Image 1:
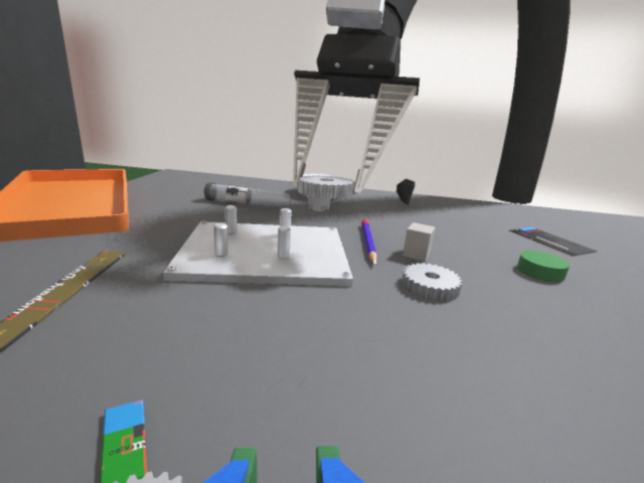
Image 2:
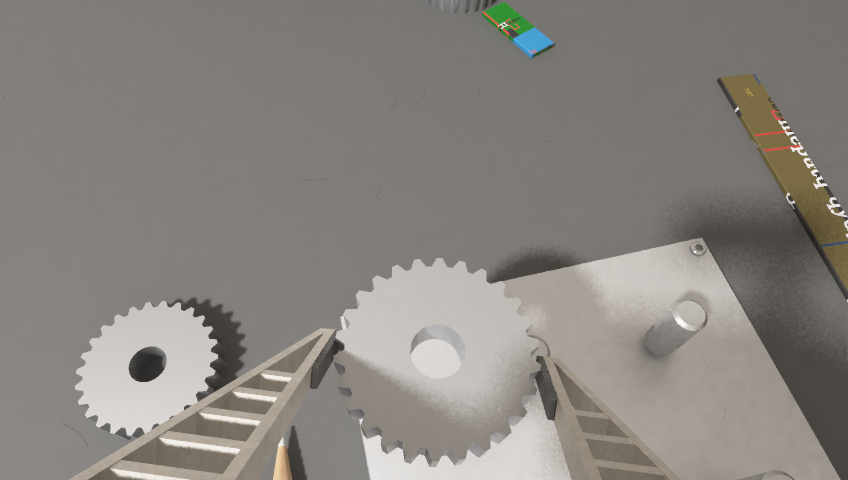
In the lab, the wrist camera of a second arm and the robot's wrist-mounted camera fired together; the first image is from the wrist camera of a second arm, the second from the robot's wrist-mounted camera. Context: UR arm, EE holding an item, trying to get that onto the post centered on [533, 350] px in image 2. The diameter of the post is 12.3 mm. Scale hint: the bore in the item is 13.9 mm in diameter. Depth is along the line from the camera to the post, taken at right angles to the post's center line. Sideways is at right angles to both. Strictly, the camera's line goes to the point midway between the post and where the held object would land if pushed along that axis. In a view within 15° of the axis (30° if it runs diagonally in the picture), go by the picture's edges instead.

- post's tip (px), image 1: (284, 227)
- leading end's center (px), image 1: (326, 192)
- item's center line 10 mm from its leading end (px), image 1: (326, 182)
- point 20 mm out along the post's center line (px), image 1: (285, 207)
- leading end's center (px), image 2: (434, 363)
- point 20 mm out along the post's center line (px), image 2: (545, 329)
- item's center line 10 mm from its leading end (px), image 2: (437, 353)
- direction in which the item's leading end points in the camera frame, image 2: [-0.04, 0.47, 0.88]
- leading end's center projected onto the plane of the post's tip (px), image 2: (431, 396)
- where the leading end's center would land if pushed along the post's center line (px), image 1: (323, 227)

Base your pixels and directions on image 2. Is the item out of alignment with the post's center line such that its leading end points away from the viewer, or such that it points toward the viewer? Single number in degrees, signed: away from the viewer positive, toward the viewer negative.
+2

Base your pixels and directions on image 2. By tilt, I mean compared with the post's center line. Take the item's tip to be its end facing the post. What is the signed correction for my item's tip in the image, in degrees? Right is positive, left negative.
2°

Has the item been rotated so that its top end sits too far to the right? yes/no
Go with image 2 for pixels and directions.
yes

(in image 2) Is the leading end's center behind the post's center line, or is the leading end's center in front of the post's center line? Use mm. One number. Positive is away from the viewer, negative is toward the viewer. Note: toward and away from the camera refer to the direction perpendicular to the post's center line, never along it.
-27.7

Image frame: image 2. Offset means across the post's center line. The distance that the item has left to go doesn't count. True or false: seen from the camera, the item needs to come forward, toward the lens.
False

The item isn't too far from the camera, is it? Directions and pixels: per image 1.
Yes, it is.

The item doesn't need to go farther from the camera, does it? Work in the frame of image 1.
No, it doesn't.
